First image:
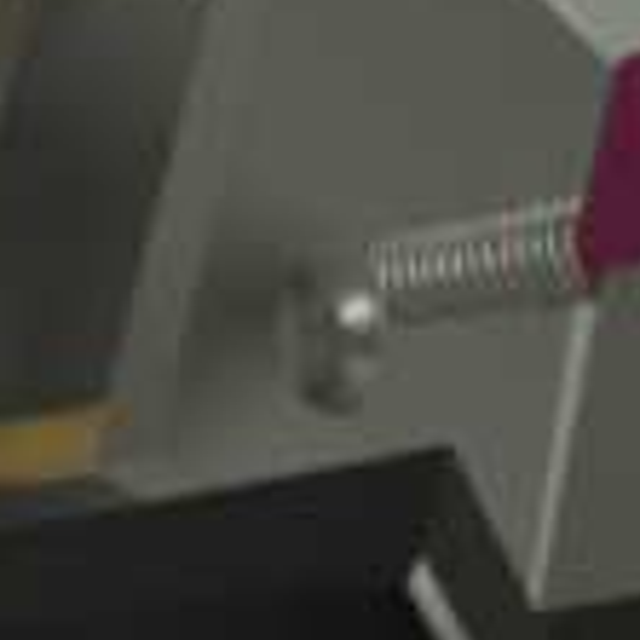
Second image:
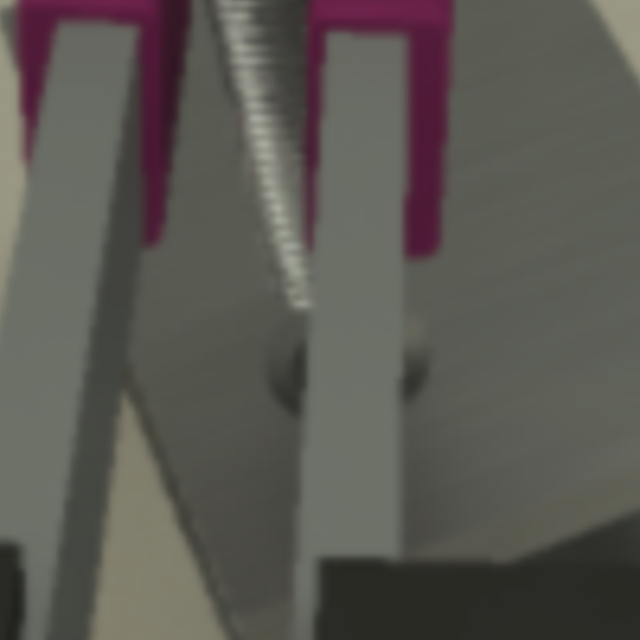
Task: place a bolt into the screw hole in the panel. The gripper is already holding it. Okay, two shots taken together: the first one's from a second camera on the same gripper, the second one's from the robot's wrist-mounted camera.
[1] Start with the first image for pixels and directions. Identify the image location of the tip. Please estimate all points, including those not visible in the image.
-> (397, 285)

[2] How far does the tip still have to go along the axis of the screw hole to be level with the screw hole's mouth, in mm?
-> 5.9 mm

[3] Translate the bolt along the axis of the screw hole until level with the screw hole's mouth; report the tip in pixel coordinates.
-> (337, 297)

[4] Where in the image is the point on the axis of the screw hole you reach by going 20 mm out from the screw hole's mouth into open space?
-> (539, 299)

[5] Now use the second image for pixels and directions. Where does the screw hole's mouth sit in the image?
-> (347, 358)

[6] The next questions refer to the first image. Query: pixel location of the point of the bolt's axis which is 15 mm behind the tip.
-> (558, 255)

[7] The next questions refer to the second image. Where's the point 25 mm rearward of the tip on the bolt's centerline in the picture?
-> (279, 53)

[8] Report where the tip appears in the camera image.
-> (322, 275)

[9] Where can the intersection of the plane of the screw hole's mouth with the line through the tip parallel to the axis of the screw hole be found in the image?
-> (331, 321)

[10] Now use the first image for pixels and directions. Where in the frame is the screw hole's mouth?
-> (328, 337)

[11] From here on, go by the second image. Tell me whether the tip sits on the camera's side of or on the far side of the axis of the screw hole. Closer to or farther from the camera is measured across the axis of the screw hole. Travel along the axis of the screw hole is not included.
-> Far side

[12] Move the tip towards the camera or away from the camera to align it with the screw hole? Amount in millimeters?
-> Towards, 3.5 mm

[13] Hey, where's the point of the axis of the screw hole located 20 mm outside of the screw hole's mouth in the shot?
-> (315, 195)
